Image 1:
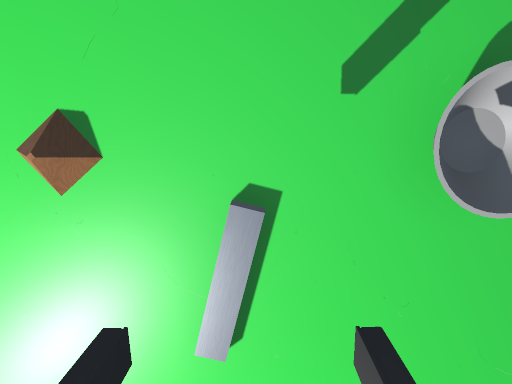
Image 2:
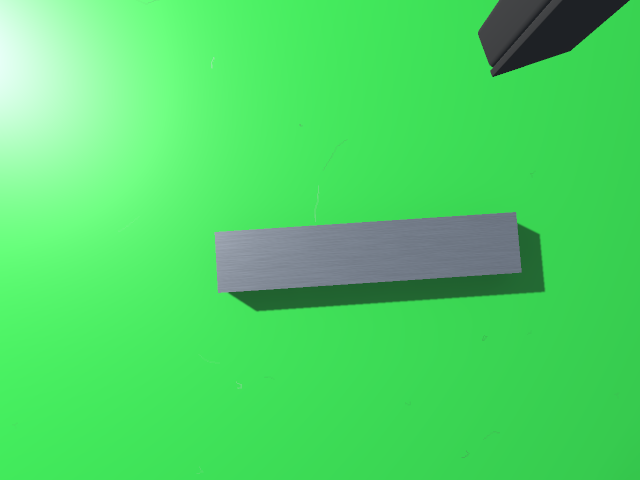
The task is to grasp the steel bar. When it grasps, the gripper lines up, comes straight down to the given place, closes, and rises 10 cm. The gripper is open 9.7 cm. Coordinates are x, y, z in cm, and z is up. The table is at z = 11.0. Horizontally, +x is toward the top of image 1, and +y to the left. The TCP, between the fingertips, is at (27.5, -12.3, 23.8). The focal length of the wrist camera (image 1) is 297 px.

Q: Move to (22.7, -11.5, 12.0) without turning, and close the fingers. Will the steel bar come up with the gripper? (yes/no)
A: yes
